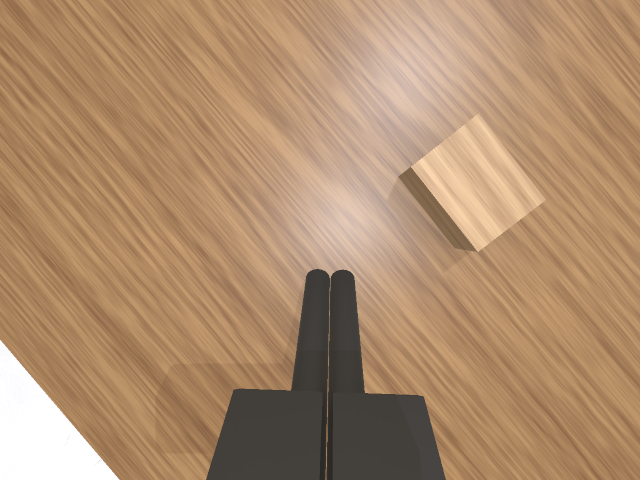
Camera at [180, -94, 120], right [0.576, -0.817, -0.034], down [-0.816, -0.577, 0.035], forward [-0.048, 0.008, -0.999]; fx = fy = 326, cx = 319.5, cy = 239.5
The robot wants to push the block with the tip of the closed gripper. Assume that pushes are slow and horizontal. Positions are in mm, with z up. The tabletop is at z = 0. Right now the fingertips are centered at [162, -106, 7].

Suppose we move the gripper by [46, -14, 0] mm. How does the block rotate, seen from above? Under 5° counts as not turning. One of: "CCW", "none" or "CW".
none

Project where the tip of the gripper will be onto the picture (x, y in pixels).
[443, 204]

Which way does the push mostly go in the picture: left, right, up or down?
right

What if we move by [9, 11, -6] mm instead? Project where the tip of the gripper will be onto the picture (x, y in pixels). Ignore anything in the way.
[321, 249]

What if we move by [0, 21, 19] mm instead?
[269, 259]

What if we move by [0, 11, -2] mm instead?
[304, 271]
